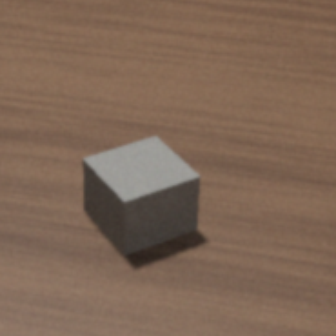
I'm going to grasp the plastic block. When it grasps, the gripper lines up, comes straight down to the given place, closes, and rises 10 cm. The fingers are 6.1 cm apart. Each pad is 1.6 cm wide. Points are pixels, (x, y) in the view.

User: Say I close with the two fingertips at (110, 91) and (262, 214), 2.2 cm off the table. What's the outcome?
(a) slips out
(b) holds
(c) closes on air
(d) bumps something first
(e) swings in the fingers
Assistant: c
